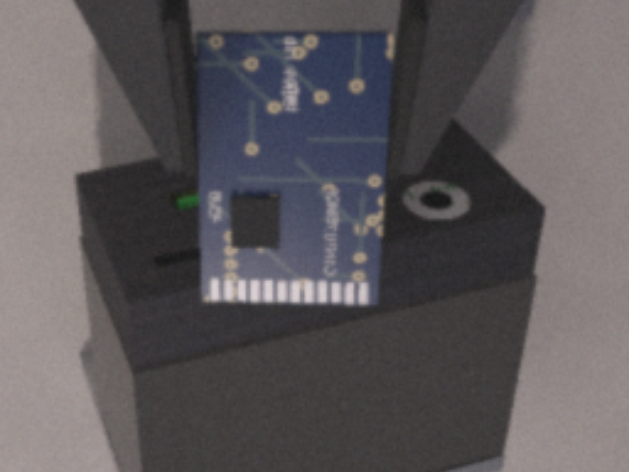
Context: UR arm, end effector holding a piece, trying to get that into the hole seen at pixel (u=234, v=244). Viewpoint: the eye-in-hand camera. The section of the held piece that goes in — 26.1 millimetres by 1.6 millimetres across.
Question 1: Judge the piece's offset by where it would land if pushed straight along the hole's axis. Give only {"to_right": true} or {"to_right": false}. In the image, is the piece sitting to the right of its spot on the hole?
{"to_right": true}
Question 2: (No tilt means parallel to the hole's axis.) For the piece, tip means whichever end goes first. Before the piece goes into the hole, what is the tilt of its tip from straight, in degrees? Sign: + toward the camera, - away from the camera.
+8°
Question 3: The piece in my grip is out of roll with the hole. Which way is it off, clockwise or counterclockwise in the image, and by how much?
Clockwise, by 22°.
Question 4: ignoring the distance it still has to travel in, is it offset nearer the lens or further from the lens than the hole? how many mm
nearer the lens, 18.3 mm
